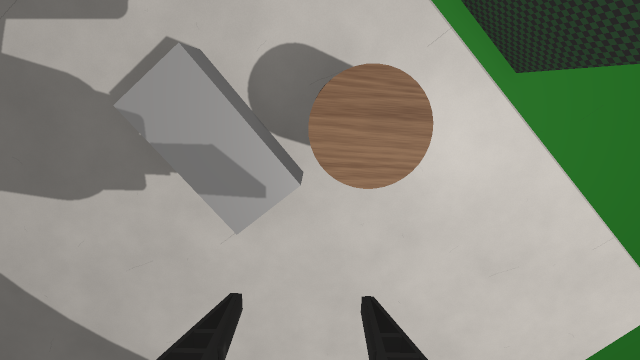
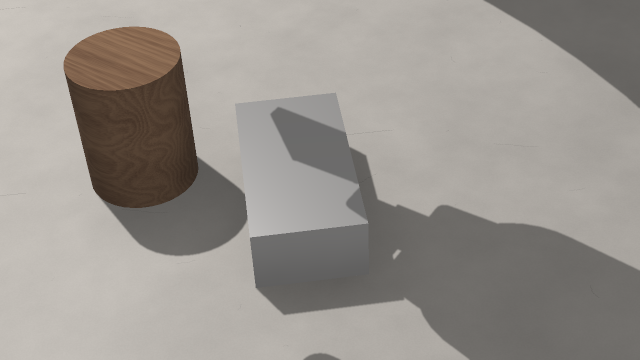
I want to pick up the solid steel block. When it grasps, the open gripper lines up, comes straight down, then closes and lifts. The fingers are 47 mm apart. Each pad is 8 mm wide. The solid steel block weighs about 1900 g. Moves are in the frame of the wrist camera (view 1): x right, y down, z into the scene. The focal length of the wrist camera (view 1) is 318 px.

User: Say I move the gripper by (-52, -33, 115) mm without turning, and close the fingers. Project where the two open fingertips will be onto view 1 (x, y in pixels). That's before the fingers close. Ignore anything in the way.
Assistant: (211, 199) and (273, 201)

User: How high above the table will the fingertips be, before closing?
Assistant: 14 mm

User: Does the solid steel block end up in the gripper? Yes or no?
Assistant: No

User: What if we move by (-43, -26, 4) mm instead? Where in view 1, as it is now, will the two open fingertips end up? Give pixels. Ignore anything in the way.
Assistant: (138, 235) and (254, 237)

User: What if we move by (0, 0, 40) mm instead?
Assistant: (261, 272) and (351, 274)

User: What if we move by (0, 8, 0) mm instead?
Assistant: (242, 320) and (361, 323)

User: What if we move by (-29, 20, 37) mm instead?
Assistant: (204, 311) and (296, 313)
